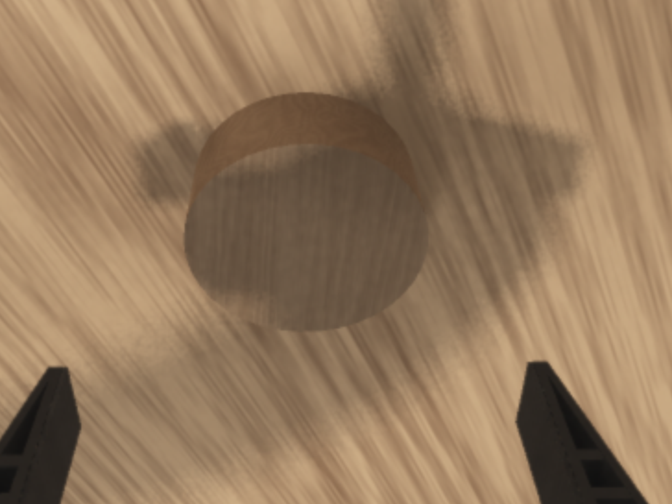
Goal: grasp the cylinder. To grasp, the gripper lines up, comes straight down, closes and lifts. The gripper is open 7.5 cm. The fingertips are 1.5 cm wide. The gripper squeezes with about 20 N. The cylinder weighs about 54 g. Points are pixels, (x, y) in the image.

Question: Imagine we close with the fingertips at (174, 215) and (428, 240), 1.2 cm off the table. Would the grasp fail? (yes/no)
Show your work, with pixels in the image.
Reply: Way in: clear.
The fingers overlap it by 1.3 cm from their tips.
Width at the pads: 6.6 cm
Once gripped, the pads press on it head-on.
Weight: about 54 g
Center of mass: (304, 214), 0.6 cm horizontally from the middle of where it's gripped
The pads can hold that.
Answer: no
